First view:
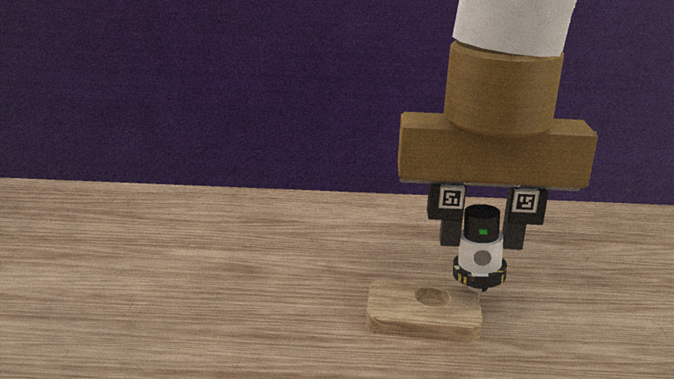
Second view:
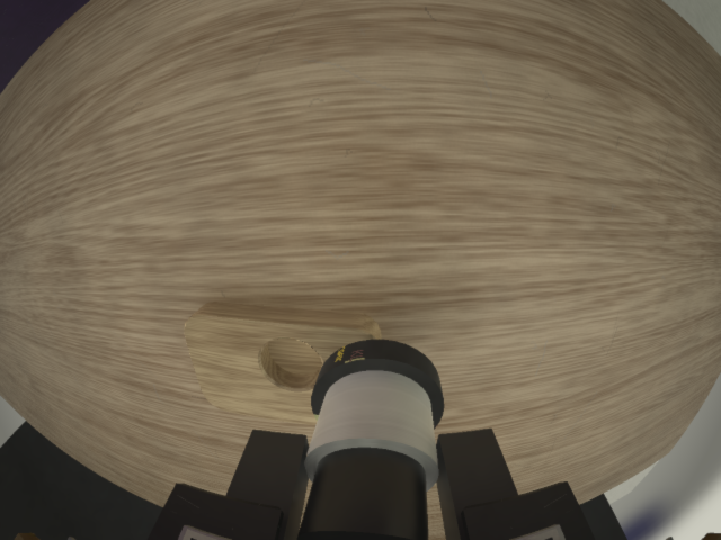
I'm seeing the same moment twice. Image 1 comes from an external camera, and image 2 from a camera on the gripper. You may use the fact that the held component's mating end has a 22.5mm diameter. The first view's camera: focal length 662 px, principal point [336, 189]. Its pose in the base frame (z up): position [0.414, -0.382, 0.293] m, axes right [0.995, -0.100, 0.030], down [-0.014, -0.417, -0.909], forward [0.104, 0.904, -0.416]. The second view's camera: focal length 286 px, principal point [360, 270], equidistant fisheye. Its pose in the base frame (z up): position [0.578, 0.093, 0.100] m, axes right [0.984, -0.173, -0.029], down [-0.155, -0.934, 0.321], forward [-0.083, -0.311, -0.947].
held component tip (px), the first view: [478, 286]
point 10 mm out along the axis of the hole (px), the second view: [284, 382]
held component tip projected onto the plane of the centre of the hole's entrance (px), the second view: [379, 358]
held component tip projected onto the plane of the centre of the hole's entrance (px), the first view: [477, 295]
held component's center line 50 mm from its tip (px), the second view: [368, 500]
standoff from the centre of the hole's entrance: 0.008 m
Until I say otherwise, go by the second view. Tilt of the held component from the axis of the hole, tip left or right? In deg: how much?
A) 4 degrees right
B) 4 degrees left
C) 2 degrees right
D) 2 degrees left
A
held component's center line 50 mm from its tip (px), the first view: [481, 227]
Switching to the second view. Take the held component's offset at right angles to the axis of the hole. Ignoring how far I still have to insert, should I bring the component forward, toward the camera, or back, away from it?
I should bring it back.
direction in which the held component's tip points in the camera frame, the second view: [0.10, -0.30, 0.95]
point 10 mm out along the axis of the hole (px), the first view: [433, 284]
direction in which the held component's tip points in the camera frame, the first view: [0.04, 0.92, 0.39]
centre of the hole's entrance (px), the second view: [290, 366]
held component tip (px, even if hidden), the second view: [380, 370]
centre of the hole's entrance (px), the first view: [432, 296]
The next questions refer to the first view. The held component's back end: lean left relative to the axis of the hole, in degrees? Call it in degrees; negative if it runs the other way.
4
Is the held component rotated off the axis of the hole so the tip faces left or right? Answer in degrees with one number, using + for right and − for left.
4
